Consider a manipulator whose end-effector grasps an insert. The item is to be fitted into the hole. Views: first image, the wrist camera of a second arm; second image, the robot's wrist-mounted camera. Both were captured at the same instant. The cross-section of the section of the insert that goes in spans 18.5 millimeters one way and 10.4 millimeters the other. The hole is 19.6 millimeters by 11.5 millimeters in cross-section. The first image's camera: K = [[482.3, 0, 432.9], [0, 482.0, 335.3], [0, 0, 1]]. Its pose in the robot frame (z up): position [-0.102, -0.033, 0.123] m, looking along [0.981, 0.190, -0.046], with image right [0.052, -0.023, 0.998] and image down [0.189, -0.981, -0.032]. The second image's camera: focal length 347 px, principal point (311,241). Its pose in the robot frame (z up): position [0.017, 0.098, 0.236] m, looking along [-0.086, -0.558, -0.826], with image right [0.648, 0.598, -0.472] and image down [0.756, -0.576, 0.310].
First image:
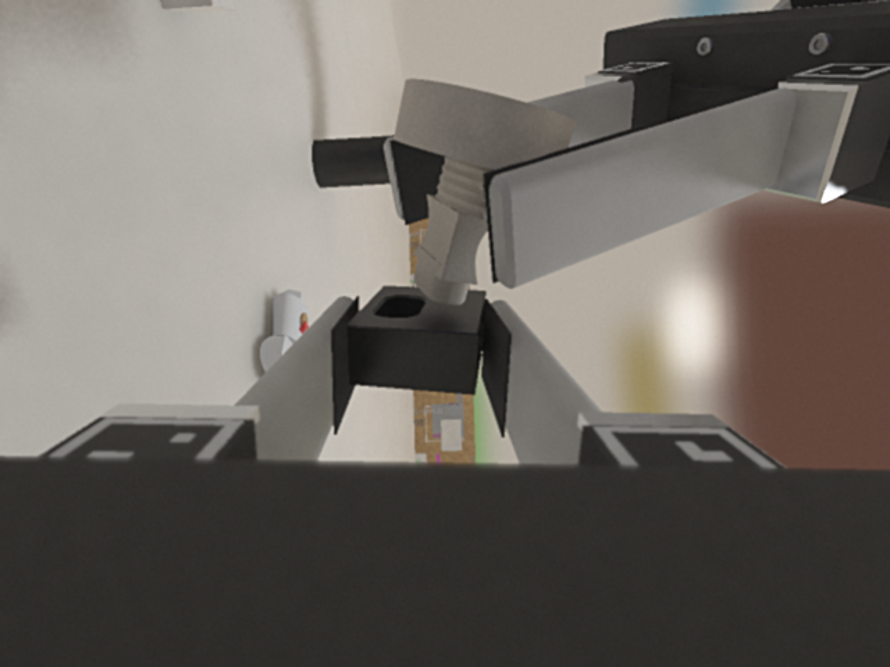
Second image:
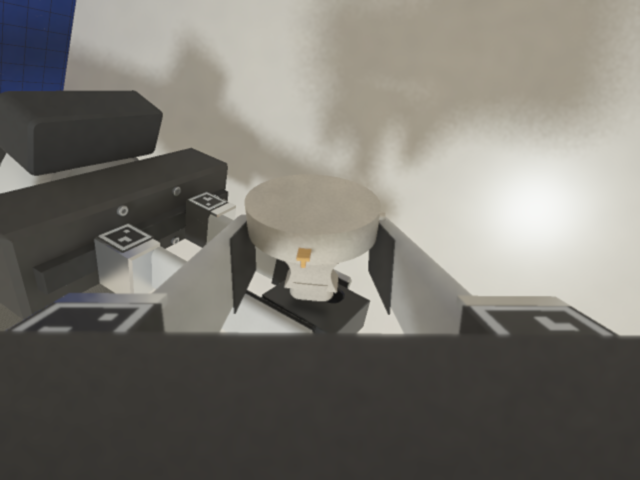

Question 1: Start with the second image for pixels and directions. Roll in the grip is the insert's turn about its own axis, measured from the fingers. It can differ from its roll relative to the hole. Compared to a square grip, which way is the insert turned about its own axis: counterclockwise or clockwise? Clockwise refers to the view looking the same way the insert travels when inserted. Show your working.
Across its tip, its midline runs from (291,289) to (331,293)
Square in the fingers, that would run from (291,291) to (332,291)
So it's rolled about 7° clockwise
=> Clockwise
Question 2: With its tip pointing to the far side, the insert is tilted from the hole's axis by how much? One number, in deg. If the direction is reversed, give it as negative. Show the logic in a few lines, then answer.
Tip at (311,291)
30 mm back along its center line: (312,237)
If it were straight, that would be at (321,229)
The difference has a component of 7.4 px to the near side
At about 1.17 px/mm, that's 7.4 / 1.17 = 6.3 mm
Its back end leans asin(6.3 / 30) = 12° that way, so its tip points to the far side
=> 12
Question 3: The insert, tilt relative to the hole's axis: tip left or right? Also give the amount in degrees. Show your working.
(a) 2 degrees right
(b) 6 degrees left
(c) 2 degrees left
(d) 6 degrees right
Tip at (311,291)
30 mm back along its center line: (312,237)
If it were straight, that would be at (321,229)
The difference has a component of 8.1 px left
At about 2.6 px/mm, that's 8.1 / 2.6 = 3.1 mm
Its back end leans asin(3.1 / 30) = 6° that way, so its tip points right
=> d
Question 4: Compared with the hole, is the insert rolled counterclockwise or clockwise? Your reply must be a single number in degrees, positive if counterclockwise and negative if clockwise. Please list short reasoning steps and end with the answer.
Across its tip, its midline runs from (291,289) to (331,293)
Matched to the hole, that would run from (295,282) to (328,300)
So it's rolled about 30° counterclockwise
=> 30
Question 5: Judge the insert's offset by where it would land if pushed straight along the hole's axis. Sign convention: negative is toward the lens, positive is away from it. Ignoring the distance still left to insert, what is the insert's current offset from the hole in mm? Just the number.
-8.8
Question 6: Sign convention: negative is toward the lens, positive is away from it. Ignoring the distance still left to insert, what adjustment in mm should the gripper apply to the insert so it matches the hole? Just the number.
8.8
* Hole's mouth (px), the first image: (400,305)
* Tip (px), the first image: (437,291)
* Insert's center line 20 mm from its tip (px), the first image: (457,216)
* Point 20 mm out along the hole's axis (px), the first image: (399,230)
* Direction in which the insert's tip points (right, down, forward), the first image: [-0.24, 0.90, 0.37]
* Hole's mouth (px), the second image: (323,289)
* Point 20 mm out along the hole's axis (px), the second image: (330,252)
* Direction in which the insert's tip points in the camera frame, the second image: [0.00, 0.77, 0.64]
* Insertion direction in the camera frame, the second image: [-0.13, 0.87, 0.47]
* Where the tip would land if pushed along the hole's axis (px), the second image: (310,299)
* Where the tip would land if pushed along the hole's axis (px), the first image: (437,307)
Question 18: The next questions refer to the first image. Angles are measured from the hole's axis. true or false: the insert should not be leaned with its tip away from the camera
true
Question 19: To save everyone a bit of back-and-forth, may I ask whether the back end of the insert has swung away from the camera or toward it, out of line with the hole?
Toward
